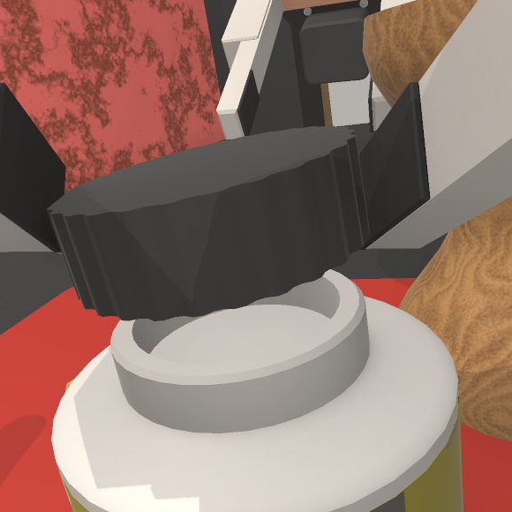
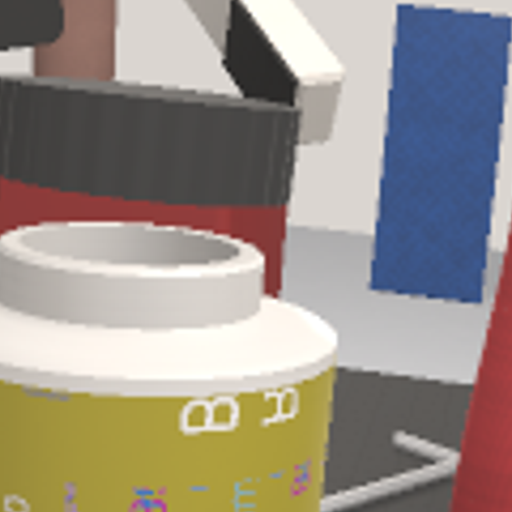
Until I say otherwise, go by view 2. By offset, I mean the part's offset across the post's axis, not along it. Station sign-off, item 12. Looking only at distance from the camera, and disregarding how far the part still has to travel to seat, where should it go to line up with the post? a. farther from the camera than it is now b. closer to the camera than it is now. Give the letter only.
a
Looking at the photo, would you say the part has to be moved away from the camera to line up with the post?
Yes
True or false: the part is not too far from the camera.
True
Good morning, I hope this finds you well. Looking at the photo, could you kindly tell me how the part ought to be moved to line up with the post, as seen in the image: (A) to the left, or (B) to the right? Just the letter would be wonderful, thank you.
A
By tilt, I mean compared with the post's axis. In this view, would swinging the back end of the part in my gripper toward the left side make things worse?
No
